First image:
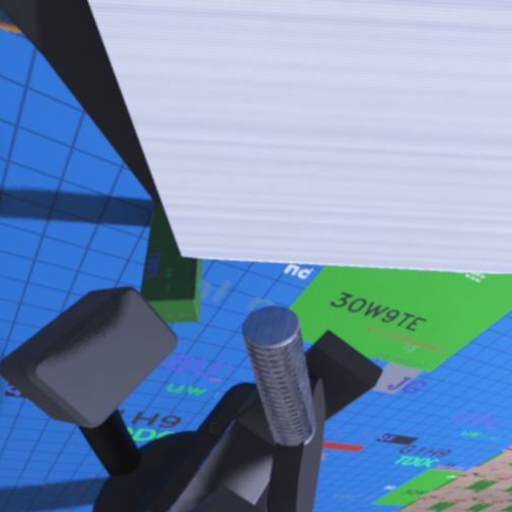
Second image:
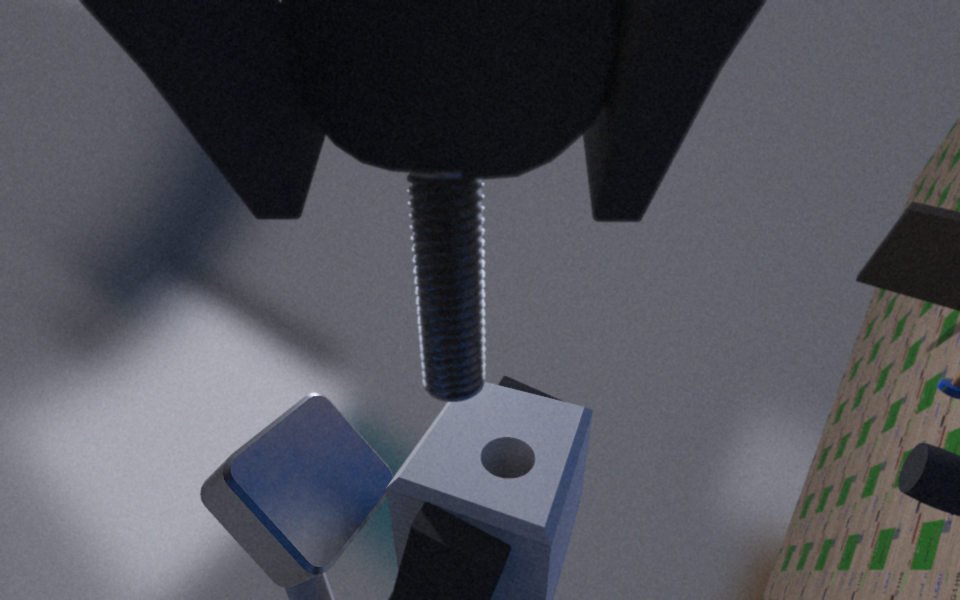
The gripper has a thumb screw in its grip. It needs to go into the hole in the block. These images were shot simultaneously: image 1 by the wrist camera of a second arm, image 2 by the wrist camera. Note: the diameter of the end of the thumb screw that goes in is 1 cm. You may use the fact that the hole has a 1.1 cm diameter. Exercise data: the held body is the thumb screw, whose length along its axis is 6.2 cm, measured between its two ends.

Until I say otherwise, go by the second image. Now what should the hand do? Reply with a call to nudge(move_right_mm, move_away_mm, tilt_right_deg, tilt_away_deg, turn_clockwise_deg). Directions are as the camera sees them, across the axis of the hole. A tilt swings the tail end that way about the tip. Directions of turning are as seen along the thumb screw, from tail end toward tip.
nudge(9.4, 8.8, 0, 0, 0)
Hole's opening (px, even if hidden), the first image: x=335, y=180
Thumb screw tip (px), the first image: x=270, y=324
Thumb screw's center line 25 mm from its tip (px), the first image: x=288, y=405
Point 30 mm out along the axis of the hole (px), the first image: x=344, y=323
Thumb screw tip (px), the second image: x=454, y=383
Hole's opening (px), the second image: x=507, y=456
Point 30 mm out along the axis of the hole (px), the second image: x=511, y=328
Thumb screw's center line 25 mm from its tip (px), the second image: x=447, y=235
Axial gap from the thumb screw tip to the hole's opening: 25.2 mm
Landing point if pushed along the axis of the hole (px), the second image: x=458, y=493
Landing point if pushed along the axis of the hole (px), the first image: x=242, y=198

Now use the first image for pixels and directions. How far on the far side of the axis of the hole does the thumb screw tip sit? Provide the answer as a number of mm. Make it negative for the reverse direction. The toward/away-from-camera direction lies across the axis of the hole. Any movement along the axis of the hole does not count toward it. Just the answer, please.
-2.2

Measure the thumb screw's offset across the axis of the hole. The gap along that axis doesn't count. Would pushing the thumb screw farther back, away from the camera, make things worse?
No
